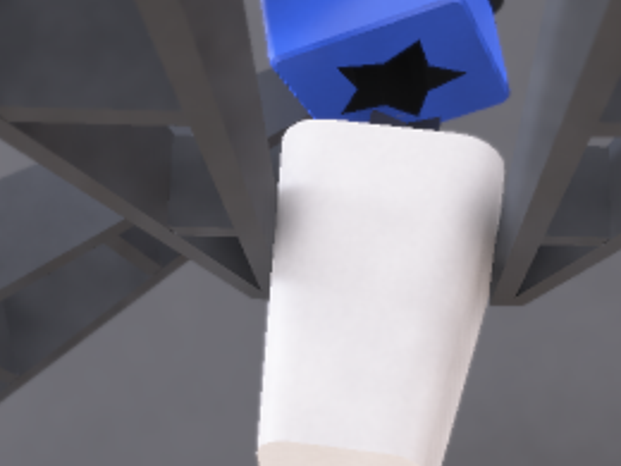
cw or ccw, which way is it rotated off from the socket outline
cw
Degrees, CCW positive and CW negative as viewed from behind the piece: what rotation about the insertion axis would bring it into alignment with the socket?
19°
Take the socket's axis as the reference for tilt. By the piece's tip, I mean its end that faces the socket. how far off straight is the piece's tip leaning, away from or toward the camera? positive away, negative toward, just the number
+13°
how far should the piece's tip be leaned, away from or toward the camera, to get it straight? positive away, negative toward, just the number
-13°
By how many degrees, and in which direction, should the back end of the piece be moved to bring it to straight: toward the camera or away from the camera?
13°, away from the camera
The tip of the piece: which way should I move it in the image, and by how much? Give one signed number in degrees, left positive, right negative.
16°
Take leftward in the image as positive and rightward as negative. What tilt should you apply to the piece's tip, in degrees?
16°
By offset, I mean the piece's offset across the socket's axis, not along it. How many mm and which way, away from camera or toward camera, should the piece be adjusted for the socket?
2.3 mm toward the camera.
